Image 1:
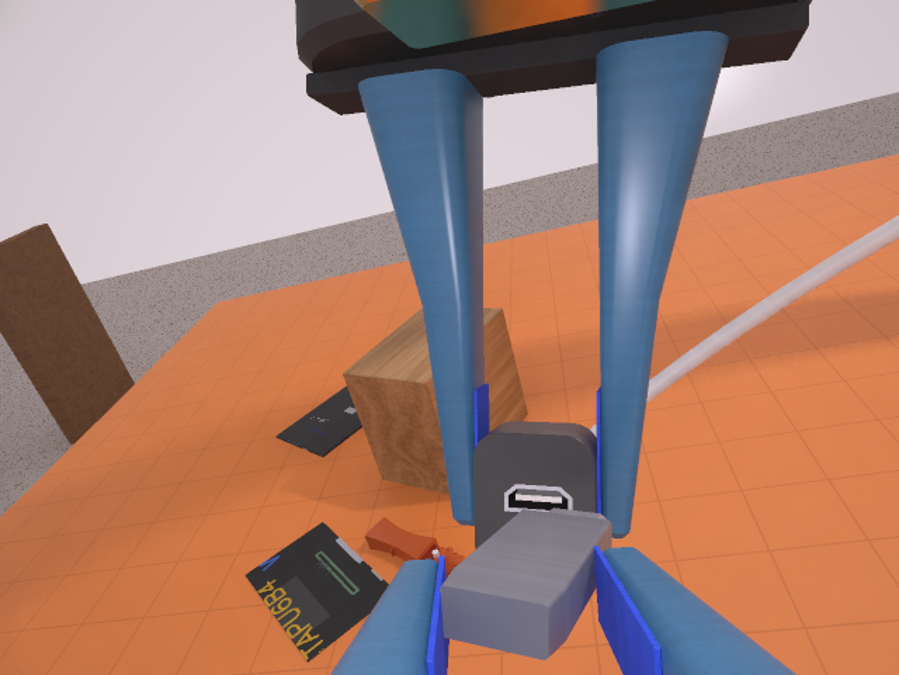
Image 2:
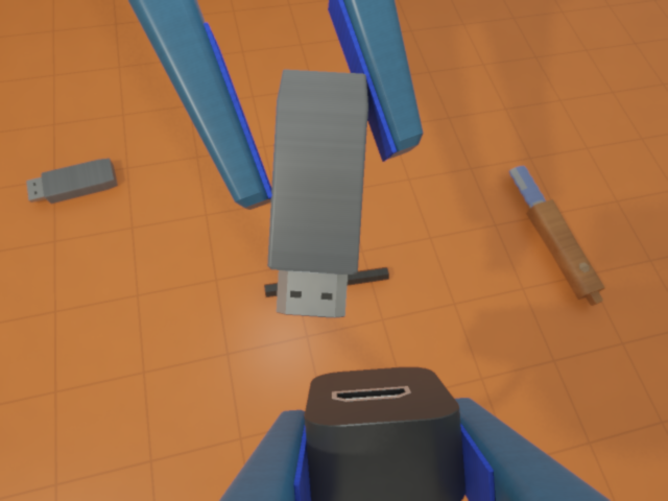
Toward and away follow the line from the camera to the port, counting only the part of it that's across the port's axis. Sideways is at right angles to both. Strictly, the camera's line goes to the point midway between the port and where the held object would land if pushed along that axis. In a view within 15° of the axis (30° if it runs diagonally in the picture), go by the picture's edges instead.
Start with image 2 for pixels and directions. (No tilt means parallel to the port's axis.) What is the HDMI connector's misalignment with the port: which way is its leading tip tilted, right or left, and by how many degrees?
Left, 8 degrees
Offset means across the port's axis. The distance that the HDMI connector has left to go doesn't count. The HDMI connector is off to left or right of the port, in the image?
Left
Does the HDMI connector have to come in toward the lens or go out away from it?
out
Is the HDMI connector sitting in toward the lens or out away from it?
in
